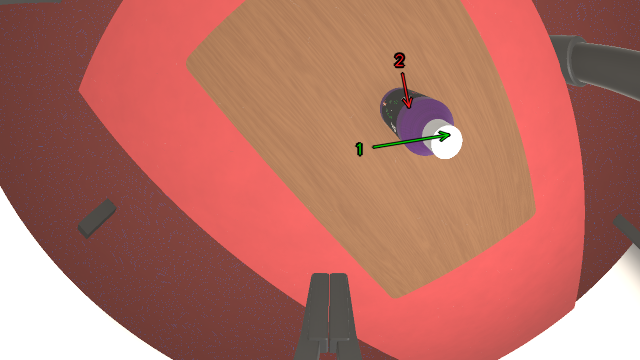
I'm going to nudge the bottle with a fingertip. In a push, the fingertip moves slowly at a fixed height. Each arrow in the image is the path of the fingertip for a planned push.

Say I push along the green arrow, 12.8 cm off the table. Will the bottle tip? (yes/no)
yes
